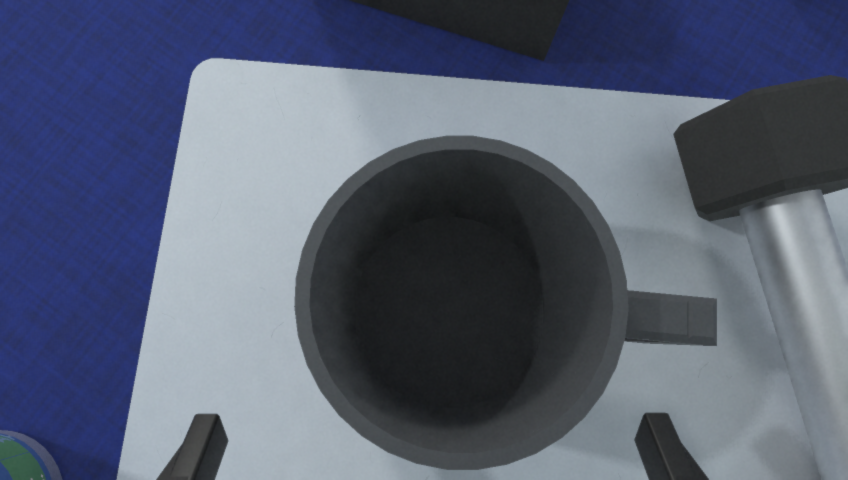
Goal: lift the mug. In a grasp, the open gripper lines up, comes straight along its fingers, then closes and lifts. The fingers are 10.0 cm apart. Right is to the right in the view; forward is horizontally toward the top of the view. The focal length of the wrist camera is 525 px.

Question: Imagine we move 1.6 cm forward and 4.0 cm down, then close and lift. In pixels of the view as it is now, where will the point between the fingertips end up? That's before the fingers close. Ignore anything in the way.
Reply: (428, 354)

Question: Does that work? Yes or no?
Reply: Yes

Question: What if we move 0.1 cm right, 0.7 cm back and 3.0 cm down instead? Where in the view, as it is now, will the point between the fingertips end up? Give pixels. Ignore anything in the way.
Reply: (434, 436)

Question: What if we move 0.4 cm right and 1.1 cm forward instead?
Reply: (446, 378)

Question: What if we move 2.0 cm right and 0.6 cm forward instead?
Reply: (512, 400)
